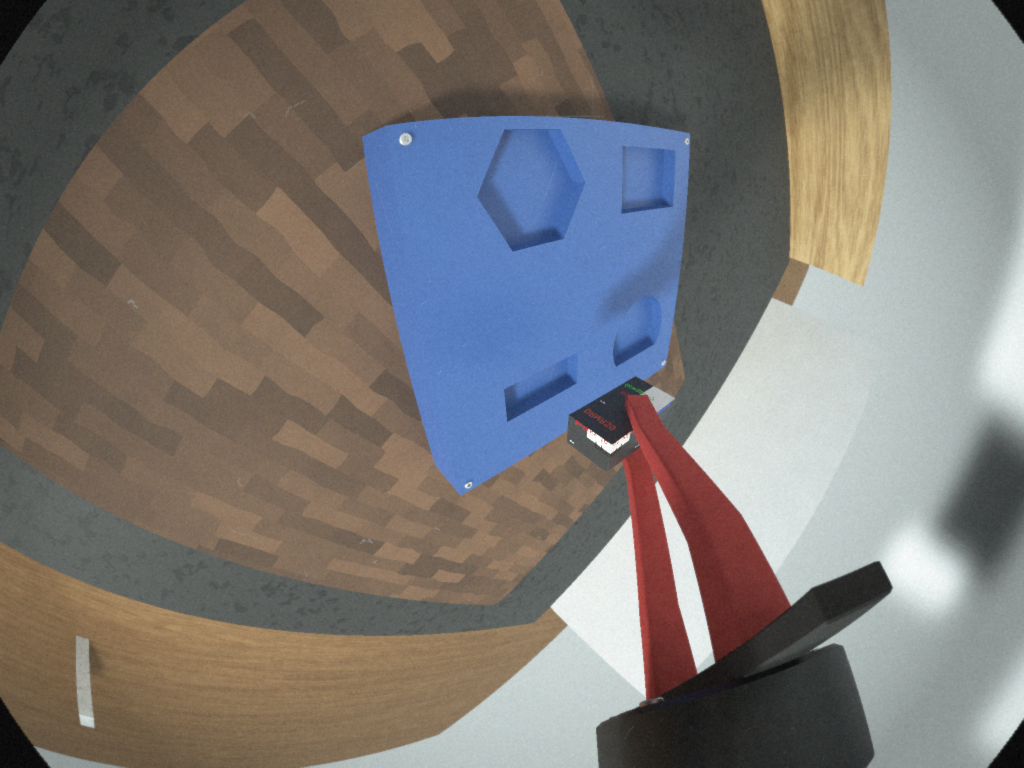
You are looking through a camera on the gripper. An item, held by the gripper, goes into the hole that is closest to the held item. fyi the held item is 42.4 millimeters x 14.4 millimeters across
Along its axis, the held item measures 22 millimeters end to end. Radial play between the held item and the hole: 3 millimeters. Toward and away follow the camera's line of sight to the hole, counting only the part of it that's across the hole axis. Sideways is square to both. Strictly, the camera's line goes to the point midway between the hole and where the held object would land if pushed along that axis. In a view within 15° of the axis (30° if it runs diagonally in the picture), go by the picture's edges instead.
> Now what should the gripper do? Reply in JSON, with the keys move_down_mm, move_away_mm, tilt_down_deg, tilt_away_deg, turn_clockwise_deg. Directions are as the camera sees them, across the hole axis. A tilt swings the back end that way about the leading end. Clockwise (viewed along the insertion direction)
{"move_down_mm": 6.7, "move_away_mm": 8.1, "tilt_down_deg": 0, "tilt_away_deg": 0, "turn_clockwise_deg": -2}

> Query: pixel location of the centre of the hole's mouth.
(544, 386)

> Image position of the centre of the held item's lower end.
(603, 407)

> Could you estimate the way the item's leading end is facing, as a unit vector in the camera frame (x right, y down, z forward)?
[-0.61, -0.43, 0.66]

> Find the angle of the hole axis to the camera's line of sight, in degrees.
52

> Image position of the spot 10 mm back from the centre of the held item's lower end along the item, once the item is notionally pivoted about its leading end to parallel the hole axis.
(620, 418)

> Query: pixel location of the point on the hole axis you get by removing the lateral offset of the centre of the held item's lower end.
(601, 424)

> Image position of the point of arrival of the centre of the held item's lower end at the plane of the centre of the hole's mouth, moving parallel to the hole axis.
(542, 369)
